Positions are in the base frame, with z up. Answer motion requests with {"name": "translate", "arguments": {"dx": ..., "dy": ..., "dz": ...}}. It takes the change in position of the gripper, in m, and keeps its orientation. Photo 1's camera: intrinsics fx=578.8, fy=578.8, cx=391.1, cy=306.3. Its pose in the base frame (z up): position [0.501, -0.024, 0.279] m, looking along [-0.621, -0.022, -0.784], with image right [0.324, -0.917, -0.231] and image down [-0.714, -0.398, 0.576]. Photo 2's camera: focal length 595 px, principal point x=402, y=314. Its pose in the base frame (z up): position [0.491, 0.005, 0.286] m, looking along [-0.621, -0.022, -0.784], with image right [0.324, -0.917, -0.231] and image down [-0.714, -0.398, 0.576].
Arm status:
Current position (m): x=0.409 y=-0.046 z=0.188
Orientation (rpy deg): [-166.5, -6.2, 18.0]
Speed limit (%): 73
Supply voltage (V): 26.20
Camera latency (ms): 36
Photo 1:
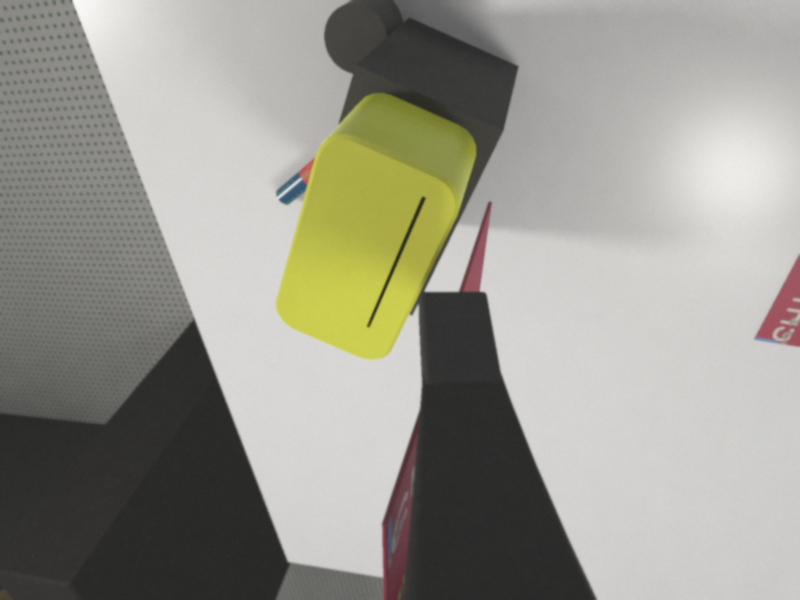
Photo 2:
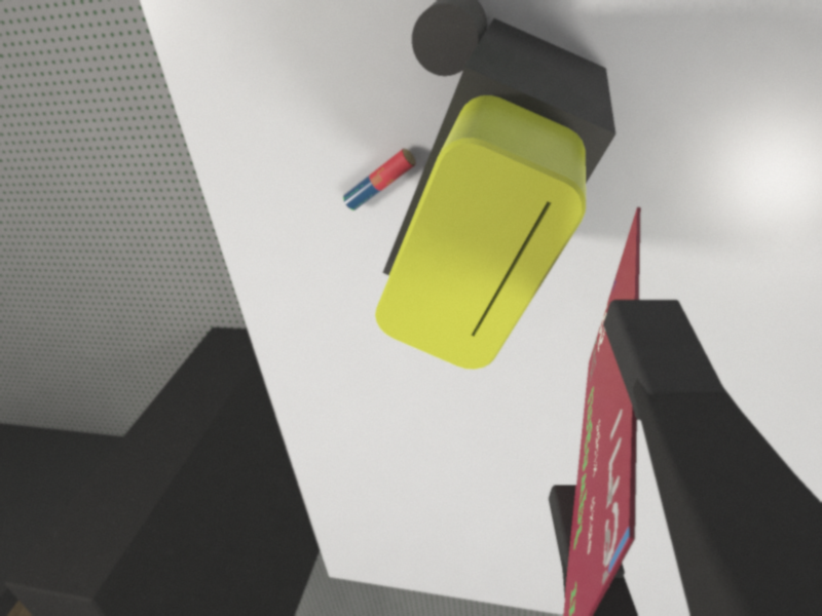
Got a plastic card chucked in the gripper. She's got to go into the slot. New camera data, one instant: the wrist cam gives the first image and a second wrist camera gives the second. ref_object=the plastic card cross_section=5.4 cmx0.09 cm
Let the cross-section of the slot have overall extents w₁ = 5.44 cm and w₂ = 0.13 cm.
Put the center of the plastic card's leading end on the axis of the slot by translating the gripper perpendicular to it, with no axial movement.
{"name": "translate", "arguments": {"dx": -0.018, "dy": 0.024, "dz": 0.000}}

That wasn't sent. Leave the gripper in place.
{"name": "translate", "arguments": {"dx": 0.000, "dy": 0.000, "dz": 0.000}}
